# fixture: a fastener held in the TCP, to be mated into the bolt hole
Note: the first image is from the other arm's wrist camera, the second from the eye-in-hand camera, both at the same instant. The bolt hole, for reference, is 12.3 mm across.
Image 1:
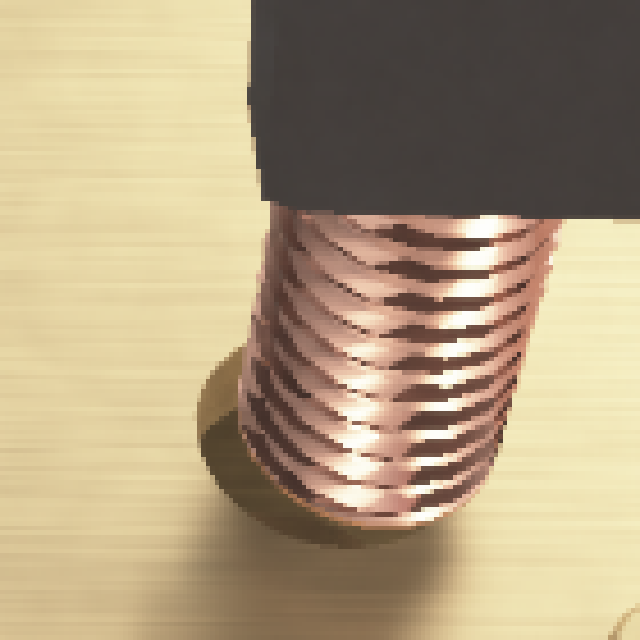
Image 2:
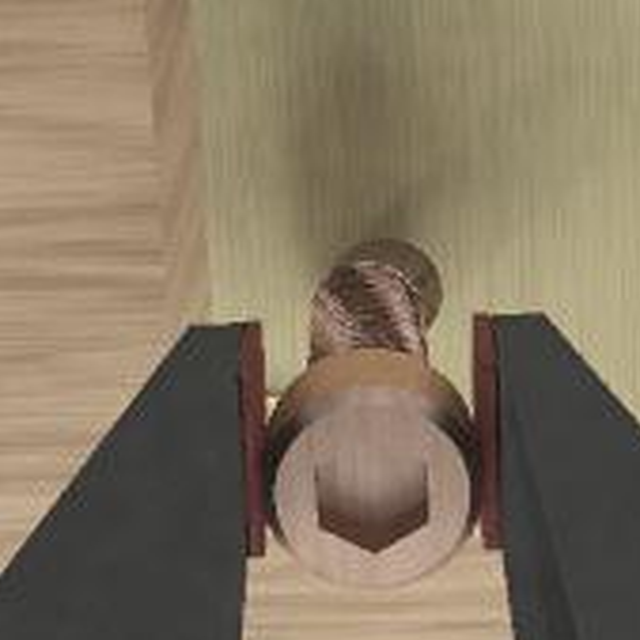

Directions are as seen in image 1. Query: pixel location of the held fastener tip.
(365, 425)
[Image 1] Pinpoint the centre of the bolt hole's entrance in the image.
(330, 435)
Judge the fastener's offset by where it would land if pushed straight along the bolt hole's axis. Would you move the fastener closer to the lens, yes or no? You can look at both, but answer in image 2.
Yes
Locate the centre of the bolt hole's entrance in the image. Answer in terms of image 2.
(384, 294)
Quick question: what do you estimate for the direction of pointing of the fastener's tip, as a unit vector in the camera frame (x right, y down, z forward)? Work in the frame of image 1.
[-0.04, 0.77, 0.64]
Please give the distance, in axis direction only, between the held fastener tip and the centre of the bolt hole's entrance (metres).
0.0033 m
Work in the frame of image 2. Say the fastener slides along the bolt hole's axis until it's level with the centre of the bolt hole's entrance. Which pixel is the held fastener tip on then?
(366, 302)
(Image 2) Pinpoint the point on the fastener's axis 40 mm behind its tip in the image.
(371, 462)
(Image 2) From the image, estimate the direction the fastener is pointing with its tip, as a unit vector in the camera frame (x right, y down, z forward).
[0.01, -0.28, 0.96]
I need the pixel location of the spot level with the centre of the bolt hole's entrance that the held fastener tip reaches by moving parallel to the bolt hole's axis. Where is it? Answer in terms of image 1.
(355, 470)
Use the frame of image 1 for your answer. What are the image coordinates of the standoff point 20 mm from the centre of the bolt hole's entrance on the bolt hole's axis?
(396, 135)
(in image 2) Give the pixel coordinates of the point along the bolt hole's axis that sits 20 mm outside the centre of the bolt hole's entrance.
(388, 359)
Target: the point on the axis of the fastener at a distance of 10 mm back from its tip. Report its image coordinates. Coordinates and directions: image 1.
(400, 278)
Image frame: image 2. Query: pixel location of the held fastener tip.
(366, 312)
